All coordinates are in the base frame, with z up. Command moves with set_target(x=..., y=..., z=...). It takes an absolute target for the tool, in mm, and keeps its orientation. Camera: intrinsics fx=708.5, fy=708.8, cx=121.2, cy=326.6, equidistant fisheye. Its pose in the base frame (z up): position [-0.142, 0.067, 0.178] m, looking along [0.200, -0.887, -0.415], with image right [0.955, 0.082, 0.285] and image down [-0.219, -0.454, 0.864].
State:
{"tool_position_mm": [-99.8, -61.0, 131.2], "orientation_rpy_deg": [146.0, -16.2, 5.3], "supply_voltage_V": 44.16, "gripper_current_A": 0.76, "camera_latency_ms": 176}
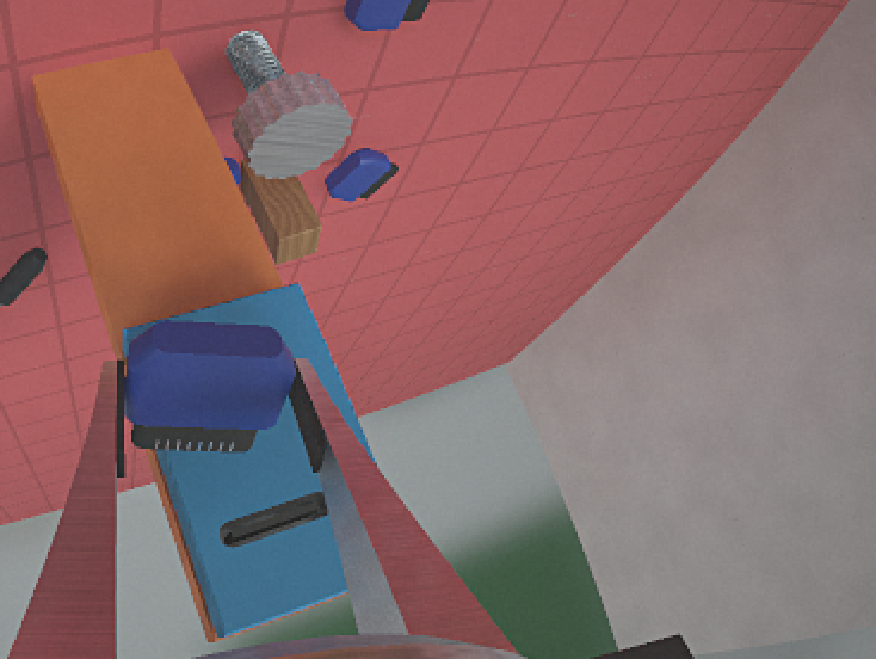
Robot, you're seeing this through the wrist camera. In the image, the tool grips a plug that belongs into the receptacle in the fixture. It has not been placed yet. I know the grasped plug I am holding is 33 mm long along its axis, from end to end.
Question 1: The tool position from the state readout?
[-99.8, -61.0, 131.2]

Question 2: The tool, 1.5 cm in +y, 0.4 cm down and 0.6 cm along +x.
set_target(x=-93.8, y=-46.0, z=127.2)
